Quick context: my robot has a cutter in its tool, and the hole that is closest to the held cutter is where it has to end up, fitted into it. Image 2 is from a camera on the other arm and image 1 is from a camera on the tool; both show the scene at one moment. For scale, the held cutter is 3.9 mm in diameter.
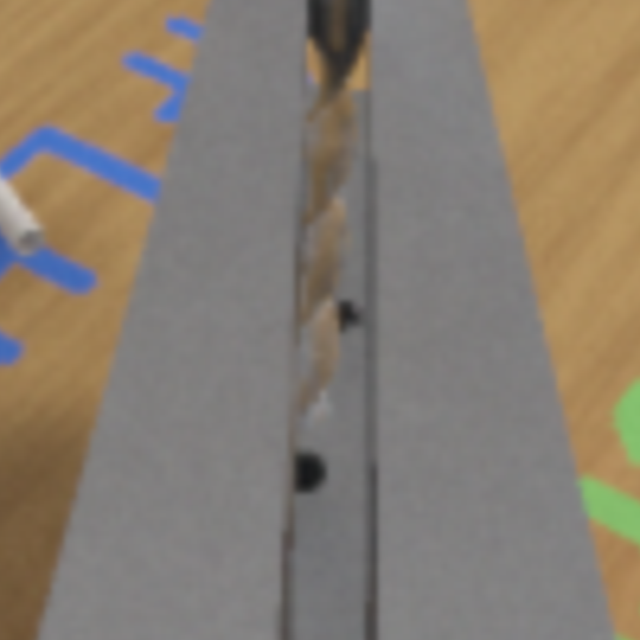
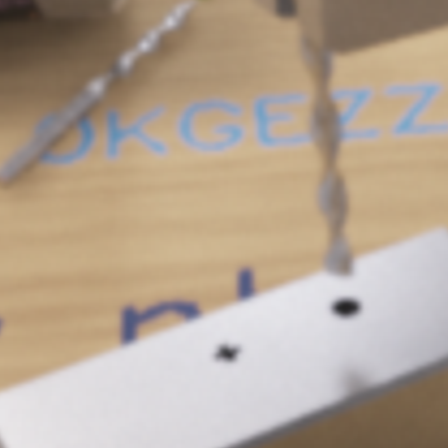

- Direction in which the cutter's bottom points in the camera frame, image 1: [-0.06, 0.84, 0.54]
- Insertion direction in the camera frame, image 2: [0.00, 0.68, 0.73]
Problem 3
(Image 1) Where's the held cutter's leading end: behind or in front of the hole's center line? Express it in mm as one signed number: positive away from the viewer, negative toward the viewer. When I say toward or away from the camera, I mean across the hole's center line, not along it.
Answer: 0.3
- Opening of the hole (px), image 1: (299, 471)
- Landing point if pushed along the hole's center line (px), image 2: (341, 306)
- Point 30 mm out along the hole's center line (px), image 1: (301, 173)
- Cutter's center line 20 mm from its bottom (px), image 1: (321, 221)
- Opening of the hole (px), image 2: (346, 307)
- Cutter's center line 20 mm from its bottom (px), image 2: (325, 133)
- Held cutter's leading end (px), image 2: (339, 273)
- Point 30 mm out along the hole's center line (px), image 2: (332, 103)
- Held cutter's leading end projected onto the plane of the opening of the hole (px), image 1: (306, 468)
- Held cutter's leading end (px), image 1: (306, 419)
